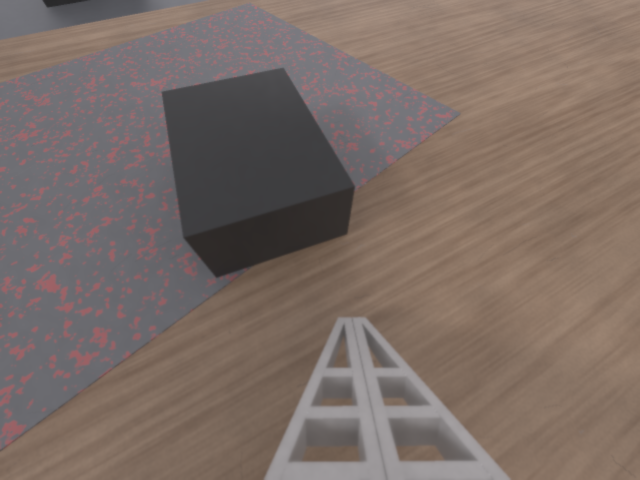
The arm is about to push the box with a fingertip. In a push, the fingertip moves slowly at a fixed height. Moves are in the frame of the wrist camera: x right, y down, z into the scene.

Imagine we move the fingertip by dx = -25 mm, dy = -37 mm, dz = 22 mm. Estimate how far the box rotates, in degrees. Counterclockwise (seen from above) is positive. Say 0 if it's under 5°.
0

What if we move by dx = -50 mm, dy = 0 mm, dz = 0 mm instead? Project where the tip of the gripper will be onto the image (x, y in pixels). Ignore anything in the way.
(190, 323)
